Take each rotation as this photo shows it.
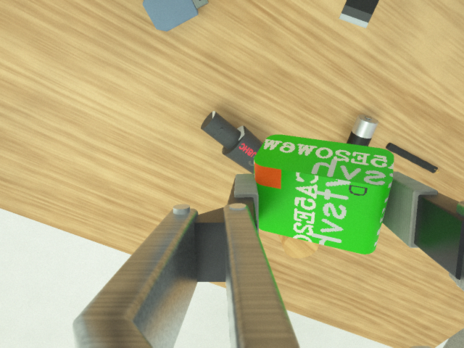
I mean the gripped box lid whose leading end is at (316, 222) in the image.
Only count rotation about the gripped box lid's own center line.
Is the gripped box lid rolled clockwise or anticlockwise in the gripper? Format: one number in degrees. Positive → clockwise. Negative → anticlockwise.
22
